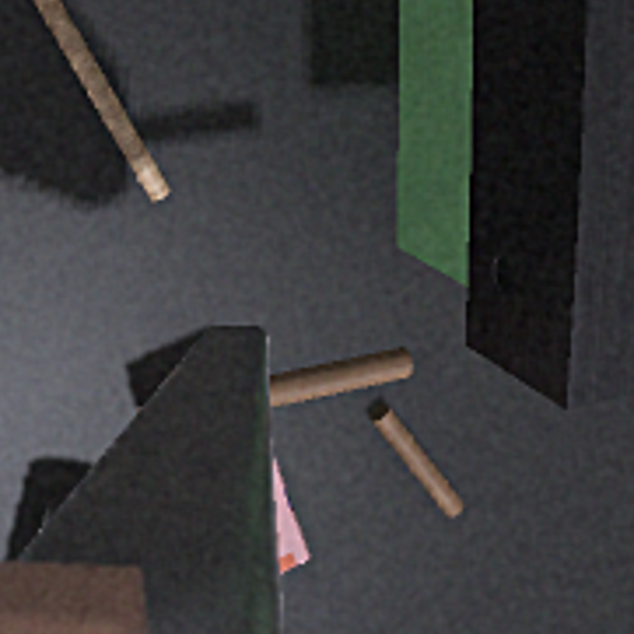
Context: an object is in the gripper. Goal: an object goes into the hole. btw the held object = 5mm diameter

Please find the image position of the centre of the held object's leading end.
(405, 361)
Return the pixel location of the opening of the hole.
(502, 274)
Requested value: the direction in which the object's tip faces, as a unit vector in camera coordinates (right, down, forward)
[0.91, -0.15, 0.39]
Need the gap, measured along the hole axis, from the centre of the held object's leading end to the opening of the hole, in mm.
10.0
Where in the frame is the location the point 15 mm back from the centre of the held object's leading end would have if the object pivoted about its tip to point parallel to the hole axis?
(321, 377)
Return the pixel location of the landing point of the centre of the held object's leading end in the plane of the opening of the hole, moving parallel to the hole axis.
(457, 351)
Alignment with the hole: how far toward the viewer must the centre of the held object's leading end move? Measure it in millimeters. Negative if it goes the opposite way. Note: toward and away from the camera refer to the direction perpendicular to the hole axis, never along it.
18.6
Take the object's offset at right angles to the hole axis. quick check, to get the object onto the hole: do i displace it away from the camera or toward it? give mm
toward the camera, 18.6 mm
